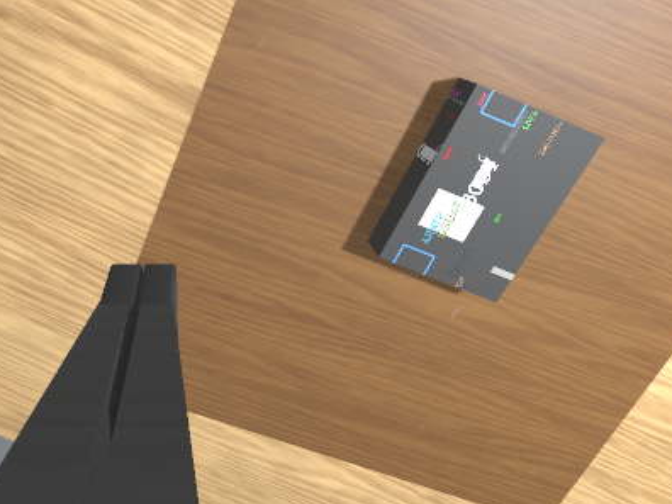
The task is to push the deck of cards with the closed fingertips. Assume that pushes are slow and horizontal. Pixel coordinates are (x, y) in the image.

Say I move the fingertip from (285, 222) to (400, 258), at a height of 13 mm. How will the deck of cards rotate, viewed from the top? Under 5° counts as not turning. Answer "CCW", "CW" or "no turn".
CCW
